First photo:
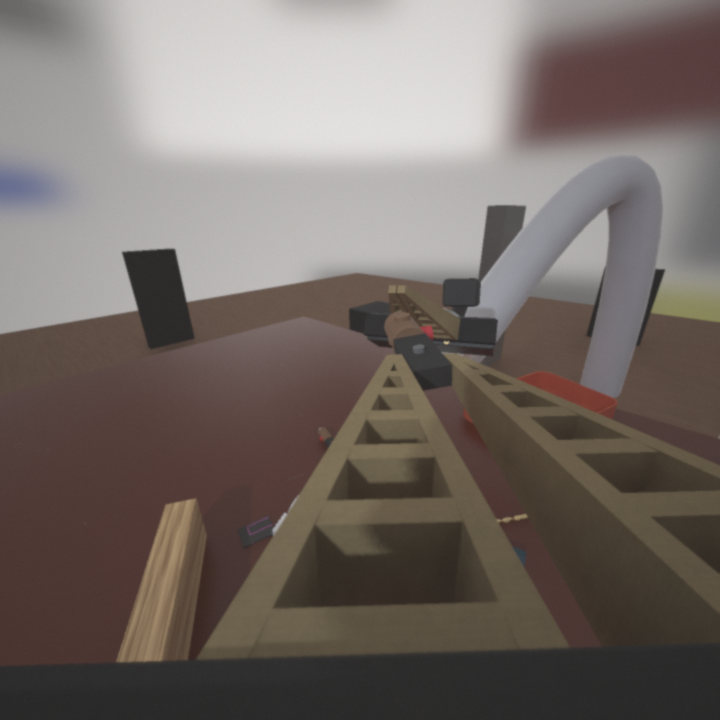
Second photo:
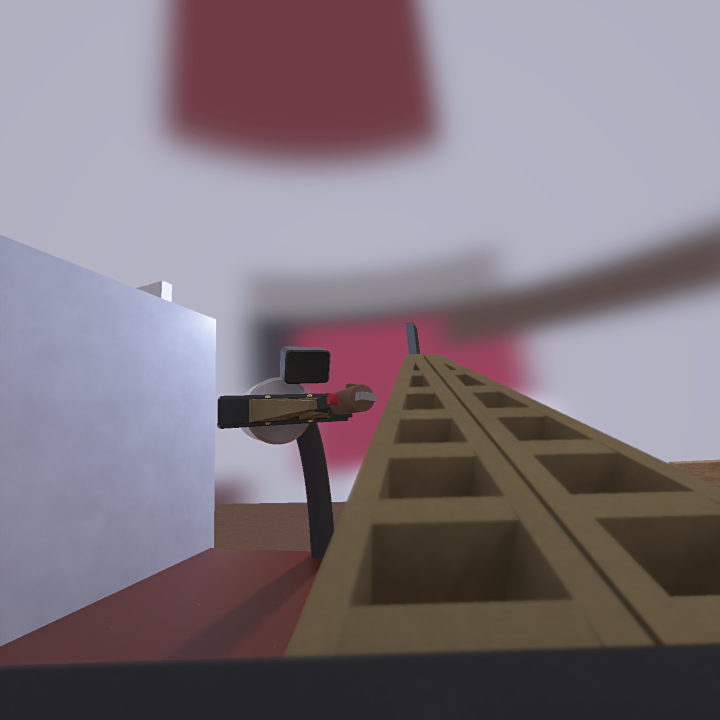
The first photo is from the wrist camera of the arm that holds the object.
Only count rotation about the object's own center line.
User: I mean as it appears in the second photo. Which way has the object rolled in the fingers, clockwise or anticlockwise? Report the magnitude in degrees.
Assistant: clockwise, 9 degrees
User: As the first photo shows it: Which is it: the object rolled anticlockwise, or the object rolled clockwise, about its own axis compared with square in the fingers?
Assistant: anticlockwise
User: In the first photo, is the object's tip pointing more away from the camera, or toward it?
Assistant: away
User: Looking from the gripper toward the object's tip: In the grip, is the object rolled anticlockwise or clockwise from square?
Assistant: anticlockwise
